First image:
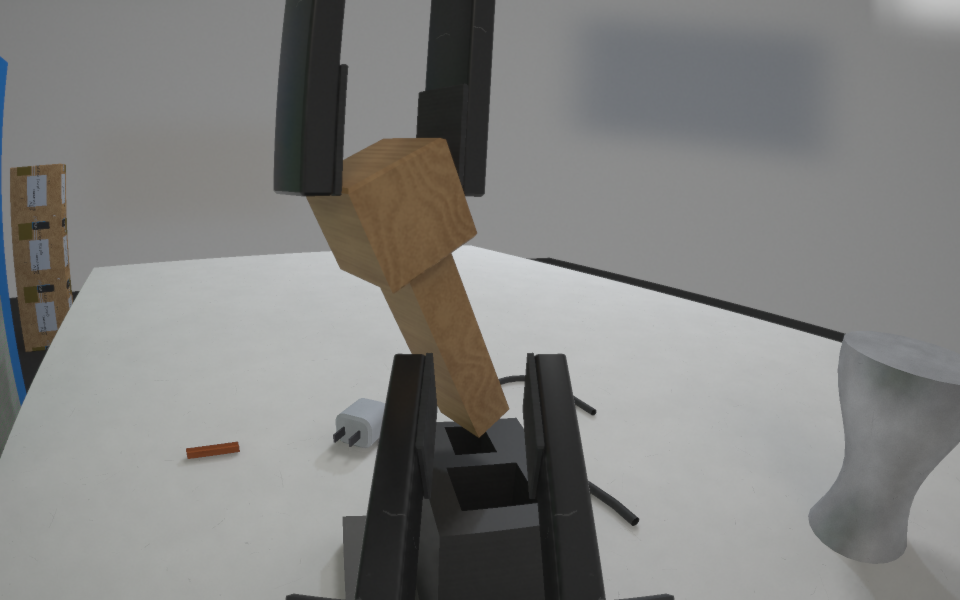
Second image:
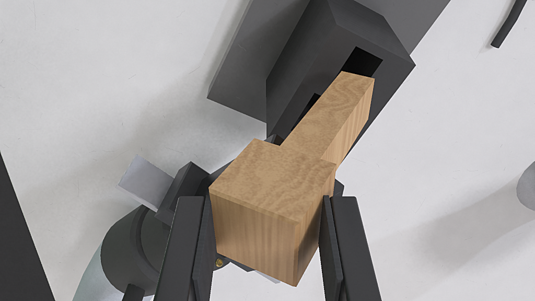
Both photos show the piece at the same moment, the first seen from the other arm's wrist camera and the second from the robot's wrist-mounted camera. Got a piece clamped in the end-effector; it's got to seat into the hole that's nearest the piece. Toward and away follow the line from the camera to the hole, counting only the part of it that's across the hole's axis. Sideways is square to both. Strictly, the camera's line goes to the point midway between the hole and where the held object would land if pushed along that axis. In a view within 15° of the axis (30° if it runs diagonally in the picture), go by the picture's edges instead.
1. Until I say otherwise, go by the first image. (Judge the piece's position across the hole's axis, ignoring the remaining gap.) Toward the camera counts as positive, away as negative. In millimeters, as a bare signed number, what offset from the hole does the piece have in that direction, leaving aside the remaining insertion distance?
5
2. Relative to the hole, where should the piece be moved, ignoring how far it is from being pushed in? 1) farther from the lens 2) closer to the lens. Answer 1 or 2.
1
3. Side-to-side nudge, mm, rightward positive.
-1 mm
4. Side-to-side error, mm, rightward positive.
1 mm
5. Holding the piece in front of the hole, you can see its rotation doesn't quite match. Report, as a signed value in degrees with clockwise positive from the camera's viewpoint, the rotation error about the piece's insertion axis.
-27 degrees
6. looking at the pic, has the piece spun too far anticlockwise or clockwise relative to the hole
anticlockwise
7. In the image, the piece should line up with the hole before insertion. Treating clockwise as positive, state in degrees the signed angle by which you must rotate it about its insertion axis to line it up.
+27°
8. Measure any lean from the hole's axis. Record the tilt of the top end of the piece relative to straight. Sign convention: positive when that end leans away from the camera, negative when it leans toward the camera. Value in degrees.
-21°
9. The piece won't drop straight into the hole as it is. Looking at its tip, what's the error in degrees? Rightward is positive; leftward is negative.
+19°
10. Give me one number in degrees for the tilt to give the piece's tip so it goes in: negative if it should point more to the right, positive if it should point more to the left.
+19°
